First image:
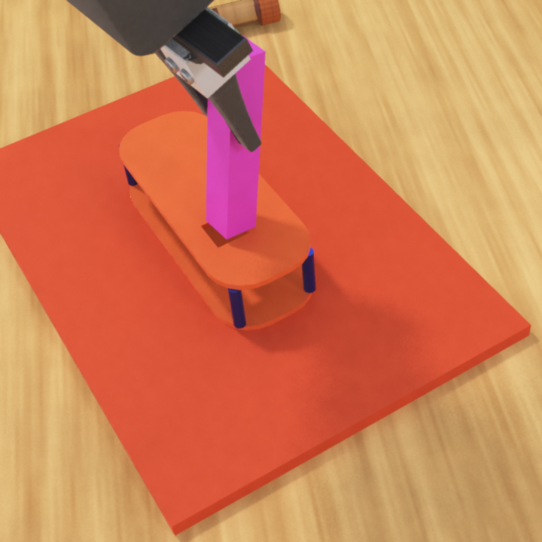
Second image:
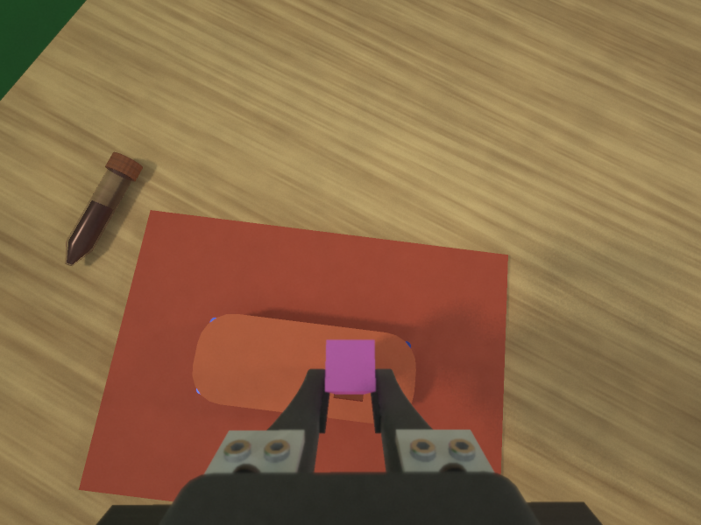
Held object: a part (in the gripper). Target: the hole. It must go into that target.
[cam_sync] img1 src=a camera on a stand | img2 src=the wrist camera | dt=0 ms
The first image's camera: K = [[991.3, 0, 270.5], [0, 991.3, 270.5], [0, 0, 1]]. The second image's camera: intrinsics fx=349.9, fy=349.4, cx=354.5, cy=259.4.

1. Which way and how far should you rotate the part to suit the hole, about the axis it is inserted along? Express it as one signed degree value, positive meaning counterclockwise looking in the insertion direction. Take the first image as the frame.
-7°

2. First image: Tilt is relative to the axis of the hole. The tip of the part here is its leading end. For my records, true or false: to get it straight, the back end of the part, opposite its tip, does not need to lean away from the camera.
True

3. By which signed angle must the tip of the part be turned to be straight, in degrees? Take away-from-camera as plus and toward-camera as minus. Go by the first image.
+6°

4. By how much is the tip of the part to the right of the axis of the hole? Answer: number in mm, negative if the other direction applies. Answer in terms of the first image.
+2.5

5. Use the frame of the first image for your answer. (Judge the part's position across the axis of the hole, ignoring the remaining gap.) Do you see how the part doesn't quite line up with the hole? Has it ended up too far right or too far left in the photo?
It's ended up too far right.

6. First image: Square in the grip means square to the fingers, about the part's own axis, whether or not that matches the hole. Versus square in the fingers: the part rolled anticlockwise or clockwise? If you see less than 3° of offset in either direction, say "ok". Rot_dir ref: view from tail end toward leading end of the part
ok
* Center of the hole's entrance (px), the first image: [225, 229]
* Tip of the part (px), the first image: [230, 223]
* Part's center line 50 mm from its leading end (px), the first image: [234, 114]
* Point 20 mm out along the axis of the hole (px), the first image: [219, 192]
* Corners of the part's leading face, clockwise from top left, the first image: [206, 220], [234, 208], [255, 226], [226, 239]
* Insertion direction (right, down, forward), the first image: [0.07, 0.66, 0.75]
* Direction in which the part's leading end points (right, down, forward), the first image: [-0.05, 0.74, 0.67]
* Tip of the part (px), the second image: [350, 378]
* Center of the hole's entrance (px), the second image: [349, 384]
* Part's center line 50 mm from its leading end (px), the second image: [350, 371]
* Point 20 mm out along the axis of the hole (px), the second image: [350, 391]
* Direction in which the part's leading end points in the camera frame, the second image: [-0.01, 0.37, 0.93]
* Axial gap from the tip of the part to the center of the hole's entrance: 1.4 mm
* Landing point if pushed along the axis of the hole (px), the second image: [350, 378]
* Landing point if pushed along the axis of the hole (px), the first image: [231, 226]

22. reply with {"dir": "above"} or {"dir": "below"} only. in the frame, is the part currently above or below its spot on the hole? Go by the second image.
{"dir": "above"}
